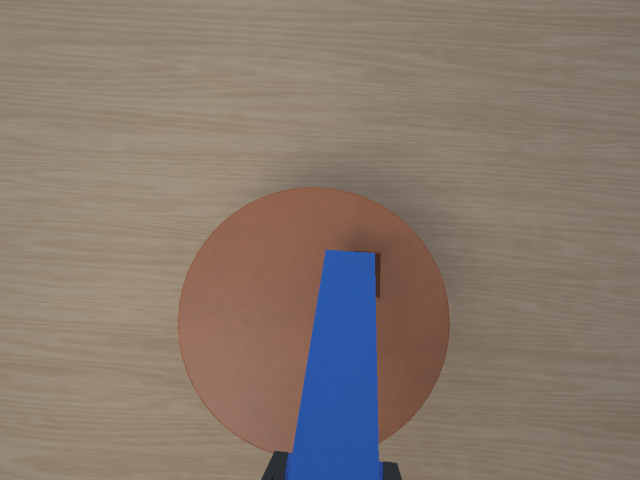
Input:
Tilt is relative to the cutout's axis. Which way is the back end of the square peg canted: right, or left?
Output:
It's canted left.
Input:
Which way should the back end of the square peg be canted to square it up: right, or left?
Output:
It should be canted right.
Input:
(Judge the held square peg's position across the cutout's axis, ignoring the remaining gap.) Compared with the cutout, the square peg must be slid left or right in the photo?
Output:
Right
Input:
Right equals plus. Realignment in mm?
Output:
4.6 mm
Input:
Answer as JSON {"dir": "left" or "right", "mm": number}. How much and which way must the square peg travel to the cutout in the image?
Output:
{"dir": "right", "mm": 4.6}
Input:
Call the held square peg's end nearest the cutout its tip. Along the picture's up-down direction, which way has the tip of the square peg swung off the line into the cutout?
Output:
Upward
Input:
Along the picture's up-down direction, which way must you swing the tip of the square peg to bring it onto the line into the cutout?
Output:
Downward
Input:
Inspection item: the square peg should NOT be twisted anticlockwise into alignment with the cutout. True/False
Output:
False
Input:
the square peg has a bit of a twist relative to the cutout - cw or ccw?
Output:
cw
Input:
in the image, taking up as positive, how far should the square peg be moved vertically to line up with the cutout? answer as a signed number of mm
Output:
-1.8 mm
